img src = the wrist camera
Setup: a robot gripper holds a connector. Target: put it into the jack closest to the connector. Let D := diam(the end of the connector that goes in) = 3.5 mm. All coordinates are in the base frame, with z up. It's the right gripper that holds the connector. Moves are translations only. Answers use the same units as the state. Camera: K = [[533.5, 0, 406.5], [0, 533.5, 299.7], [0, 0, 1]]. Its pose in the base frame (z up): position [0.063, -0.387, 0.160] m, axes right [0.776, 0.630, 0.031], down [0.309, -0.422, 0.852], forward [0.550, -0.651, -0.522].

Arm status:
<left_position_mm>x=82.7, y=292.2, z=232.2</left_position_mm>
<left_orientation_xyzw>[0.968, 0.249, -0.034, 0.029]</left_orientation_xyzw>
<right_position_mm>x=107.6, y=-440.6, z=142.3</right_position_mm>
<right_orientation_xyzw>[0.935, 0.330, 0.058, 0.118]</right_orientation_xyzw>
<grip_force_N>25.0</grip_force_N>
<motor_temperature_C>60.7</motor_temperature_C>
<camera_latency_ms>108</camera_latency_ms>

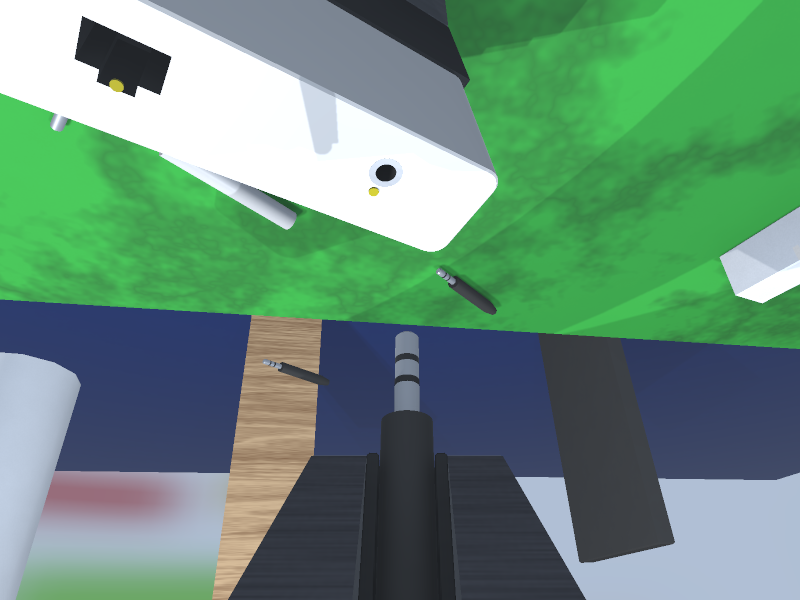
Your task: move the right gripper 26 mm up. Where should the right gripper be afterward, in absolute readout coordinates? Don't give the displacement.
x=107.6, y=-440.6, z=168.3

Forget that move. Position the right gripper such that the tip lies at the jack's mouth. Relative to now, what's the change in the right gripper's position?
x=-0.6, y=-3.8, z=-36.4
